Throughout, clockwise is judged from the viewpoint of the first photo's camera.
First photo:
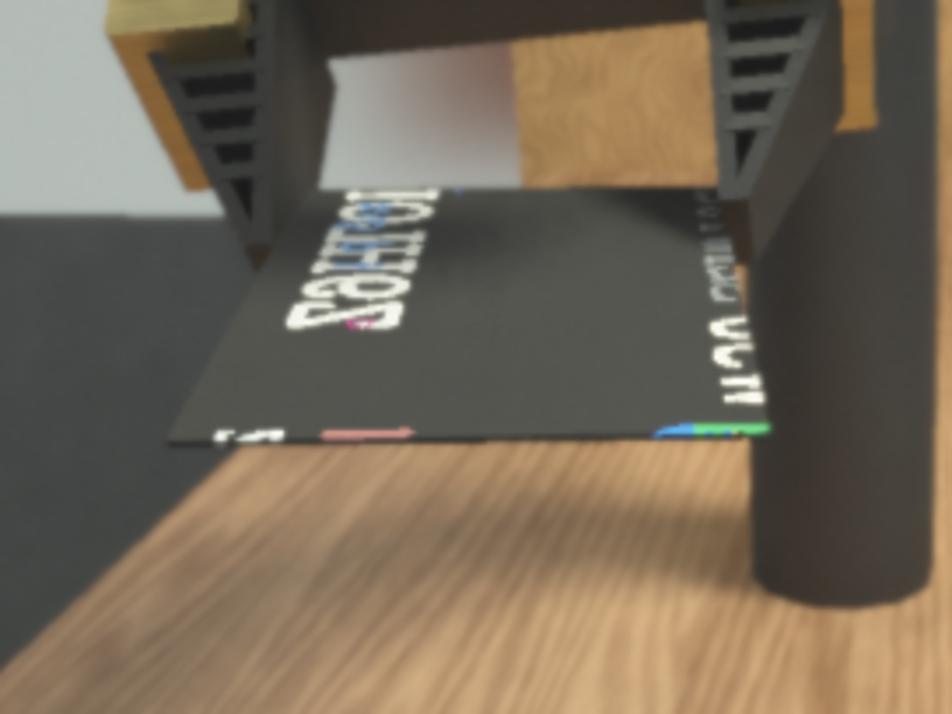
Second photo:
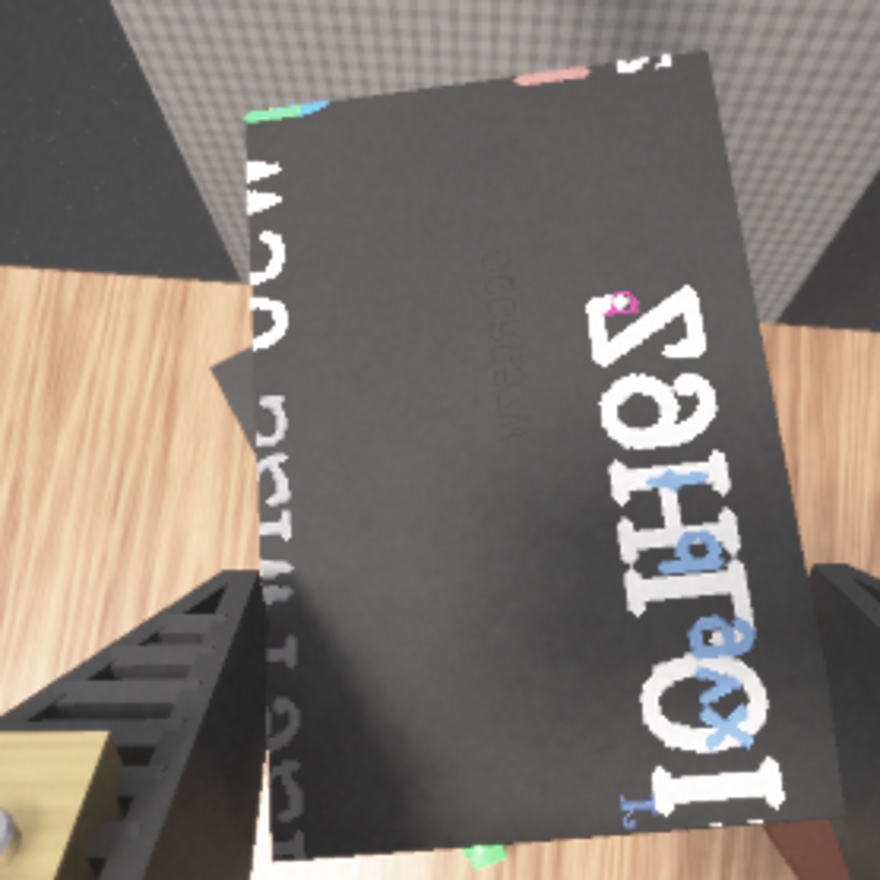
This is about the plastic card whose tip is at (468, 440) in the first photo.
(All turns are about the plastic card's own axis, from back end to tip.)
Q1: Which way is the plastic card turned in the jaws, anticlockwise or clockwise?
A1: clockwise
